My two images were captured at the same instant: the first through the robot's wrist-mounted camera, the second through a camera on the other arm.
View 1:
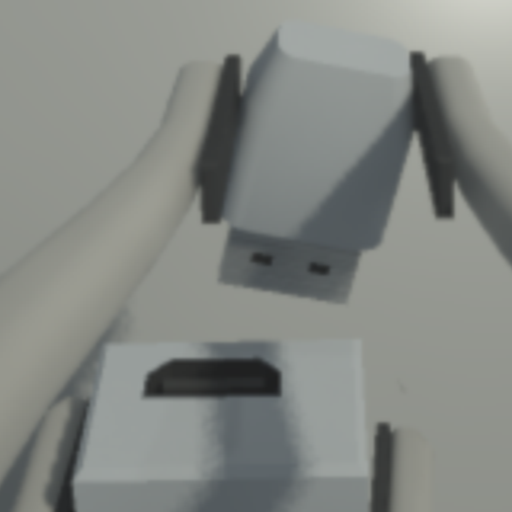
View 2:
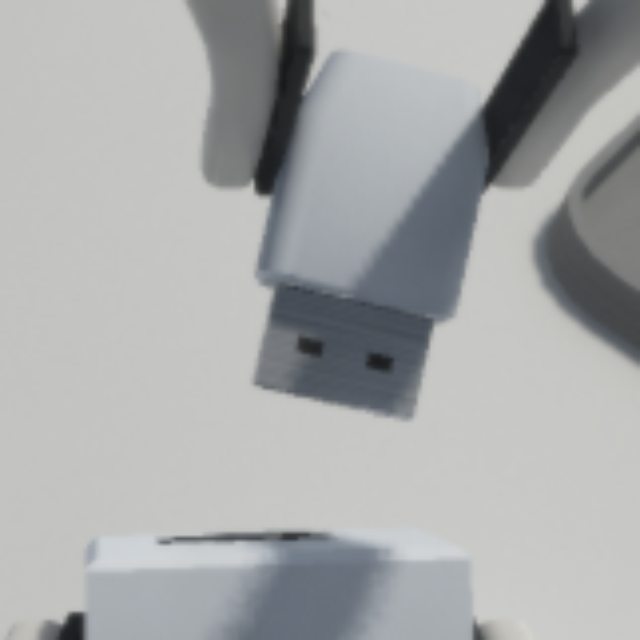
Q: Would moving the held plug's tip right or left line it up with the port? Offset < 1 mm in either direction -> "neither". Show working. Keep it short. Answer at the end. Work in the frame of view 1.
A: Tip at (282, 280), port at (213, 377)
Gap along the axis ≈ 11.2 mm
Pushed straight in, it lands at (285, 360)
Its miss has a component of 73.0 px right
Scale that way ≈ 9.05 px/mm
Offset = 73.0 / 9.05 = 8.1 mm
Answer: Left

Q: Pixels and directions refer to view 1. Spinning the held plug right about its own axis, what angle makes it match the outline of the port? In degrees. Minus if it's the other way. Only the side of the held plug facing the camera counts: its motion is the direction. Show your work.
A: Across its tip, its midline runs from (219, 269) to (345, 291)
Matched to the port, that would run from (219, 269) to (345, 291)
So it's rolled about 0°
Answer: 0

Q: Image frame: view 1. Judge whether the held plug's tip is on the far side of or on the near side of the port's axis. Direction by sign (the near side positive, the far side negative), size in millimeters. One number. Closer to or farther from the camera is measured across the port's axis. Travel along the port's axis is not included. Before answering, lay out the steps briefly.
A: View 1: tip at (282, 280), port at (213, 377)
View 2: tip at (330, 403), port at (244, 538)
Let g be the gap along the axis, d the offset away from view 1's camera, and s the offset to the right in view 1
s ≈ 8.1 mm
In view 1 it looks 8.8 mm out along the axis: 0.7 g + 0.71 d - 0.03 s = 8.8
In view 2 it looks 11.4 mm out along the axis: 1.0 g + 0.09 d + 0.02 s = 11.4
Solving: g = 11.1 mm, d = 1.8 mm
Answer: -1.8

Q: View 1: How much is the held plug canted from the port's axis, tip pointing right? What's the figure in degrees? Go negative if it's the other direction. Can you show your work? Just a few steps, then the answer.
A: Tip at (282, 280)
20 mm back along its center line: (323, 127)
If it were straight, that would be at (276, 125)
The difference has a component of 46.4 px right
At about 9.75 px/mm, that's 46.4 / 9.75 = 4.8 mm
Its back end leans asin(4.8 / 20) = 14° that way, so its tip points left
Answer: -14

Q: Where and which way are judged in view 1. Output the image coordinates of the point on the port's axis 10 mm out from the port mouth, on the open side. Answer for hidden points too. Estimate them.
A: (208, 306)

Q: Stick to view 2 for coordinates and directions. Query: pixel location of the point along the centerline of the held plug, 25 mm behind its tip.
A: (390, 125)

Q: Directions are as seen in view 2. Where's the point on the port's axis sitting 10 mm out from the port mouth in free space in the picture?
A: (242, 419)

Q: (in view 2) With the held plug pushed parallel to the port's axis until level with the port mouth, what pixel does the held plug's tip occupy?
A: (332, 532)

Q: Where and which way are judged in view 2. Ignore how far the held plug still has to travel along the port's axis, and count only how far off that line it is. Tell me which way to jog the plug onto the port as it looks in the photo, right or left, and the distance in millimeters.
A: Left, 7.6 millimeters

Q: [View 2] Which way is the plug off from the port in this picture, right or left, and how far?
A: Right, 7.6 mm
